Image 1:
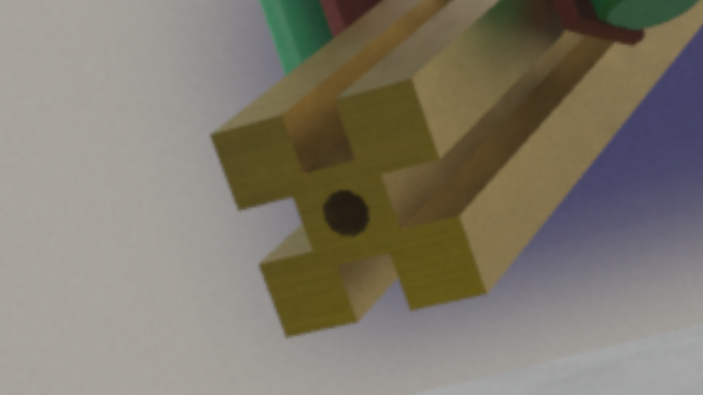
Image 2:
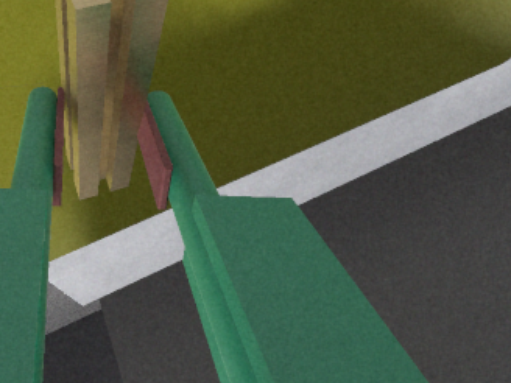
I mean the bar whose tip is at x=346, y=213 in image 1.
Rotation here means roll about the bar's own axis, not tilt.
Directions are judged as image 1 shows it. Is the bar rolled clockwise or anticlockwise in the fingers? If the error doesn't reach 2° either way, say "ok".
Clockwise
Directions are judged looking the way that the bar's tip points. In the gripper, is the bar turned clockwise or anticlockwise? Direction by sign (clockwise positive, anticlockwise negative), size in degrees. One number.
-16
